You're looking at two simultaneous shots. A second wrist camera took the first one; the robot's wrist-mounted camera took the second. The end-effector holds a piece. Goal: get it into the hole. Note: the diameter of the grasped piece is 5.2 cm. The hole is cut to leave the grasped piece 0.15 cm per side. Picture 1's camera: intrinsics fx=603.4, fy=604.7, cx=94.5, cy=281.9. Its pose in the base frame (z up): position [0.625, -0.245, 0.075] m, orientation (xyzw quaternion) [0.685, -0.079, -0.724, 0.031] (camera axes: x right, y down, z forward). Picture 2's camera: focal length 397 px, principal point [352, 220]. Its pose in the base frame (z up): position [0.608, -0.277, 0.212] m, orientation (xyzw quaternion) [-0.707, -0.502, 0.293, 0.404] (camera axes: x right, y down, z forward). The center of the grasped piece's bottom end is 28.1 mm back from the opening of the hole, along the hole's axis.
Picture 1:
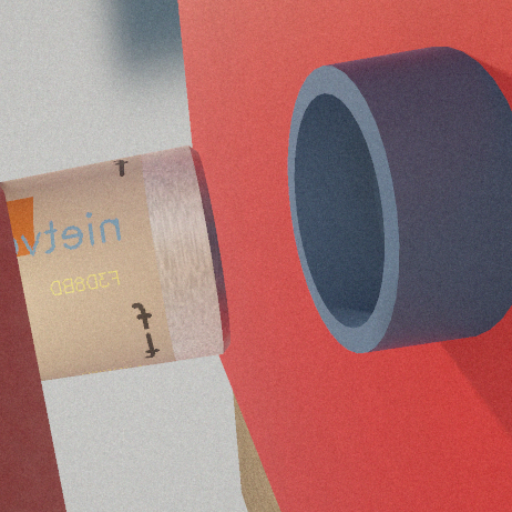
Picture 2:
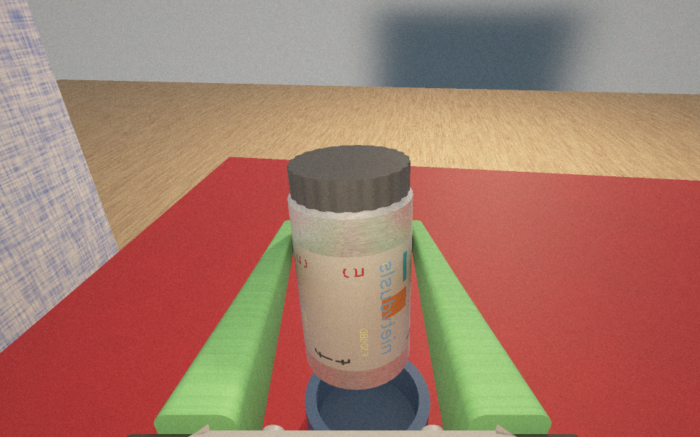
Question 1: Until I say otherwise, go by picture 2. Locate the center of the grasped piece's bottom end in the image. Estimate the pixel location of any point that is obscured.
[357, 351]
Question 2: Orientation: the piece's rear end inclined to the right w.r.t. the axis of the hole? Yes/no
no
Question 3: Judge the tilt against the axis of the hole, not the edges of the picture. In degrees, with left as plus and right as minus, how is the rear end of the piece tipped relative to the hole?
+2°
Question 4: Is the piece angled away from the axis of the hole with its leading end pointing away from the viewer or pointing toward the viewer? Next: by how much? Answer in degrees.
toward, 5°
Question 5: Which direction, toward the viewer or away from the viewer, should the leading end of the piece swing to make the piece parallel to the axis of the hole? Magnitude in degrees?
away, 5°
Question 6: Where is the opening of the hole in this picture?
[367, 394]
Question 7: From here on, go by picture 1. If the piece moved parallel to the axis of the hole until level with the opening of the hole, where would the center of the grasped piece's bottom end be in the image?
[326, 230]
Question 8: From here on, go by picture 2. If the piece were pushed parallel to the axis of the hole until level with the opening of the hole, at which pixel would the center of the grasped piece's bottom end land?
[357, 387]
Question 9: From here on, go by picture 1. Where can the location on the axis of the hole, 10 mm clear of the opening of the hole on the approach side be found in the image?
[289, 220]
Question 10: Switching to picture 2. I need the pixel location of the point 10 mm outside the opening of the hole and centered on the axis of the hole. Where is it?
[367, 381]
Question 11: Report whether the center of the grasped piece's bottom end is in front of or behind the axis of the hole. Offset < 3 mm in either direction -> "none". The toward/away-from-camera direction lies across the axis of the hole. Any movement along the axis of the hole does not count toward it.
behind
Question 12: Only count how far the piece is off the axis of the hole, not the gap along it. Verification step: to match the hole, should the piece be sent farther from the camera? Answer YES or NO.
NO
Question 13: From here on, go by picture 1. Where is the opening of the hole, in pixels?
[331, 213]
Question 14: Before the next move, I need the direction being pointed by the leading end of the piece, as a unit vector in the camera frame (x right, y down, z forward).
[0.98, -0.17, -0.14]
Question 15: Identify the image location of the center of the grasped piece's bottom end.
[212, 248]
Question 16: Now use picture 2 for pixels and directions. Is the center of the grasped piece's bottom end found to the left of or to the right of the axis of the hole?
left
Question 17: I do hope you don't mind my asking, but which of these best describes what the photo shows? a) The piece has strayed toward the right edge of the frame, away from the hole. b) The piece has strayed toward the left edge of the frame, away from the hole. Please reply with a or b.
b
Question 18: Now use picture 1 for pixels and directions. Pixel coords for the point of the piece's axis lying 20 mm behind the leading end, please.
[133, 262]
